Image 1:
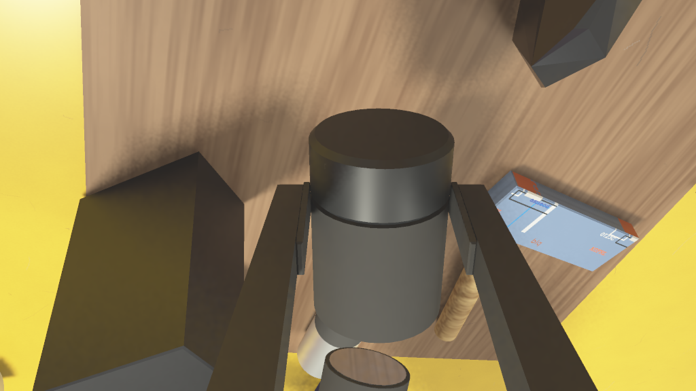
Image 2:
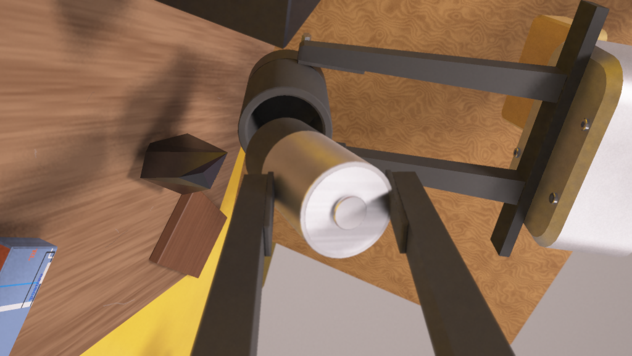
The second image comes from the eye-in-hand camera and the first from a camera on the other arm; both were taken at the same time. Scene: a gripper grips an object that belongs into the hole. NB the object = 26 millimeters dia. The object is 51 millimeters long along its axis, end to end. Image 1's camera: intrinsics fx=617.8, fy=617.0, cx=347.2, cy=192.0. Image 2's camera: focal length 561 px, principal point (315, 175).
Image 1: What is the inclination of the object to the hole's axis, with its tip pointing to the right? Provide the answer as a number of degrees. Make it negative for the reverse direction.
10
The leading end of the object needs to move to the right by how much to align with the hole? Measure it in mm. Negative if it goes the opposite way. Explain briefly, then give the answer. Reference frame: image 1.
Tip at (367, 365), hole at (376, 301)
Gap along the axis ≈ 24.6 mm
Pushed straight in, it lands at (369, 299)
Its miss has a component of 7.4 px to the left
Scale that way ≈ 3.58 px/mm
Offset = 7.4 / 3.58 = 2.1 mm
So: 2.1
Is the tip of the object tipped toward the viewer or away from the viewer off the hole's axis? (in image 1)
Away
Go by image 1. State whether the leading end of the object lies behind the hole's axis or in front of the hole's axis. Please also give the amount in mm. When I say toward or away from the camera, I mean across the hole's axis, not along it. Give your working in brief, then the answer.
Image 1: tip at (367, 365), hole at (376, 301)
Image 2: tip at (283, 156), hole at (285, 132)
Let g be the gap along the axis, d the offset away from image 1's camera, and s the offset to the right in image 1
s ≈ -2.1 mm
In image 1 it looks 19.1 mm out along the axis: 0.79 g - 0.62 d = 19.1
In image 2 it looks -0.4 mm across the axis (right is positive): -1.0 d - 0.06 s = -0.4
Solving: g = 24.6 mm, d = 0.5 mm
So: Behind, 0.5 mm
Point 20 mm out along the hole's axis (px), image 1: (375, 355)
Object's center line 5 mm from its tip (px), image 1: (364, 380)
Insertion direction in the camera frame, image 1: [0.00, -0.88, -0.47]
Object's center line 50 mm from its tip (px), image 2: (348, 211)
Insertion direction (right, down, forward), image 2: [-0.03, -0.47, 0.88]
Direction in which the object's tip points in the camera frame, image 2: [-0.38, -0.31, 0.87]
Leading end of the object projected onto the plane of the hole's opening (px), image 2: (284, 127)
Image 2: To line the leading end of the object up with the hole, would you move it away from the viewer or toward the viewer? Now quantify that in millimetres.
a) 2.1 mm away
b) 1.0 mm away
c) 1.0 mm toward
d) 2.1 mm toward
a
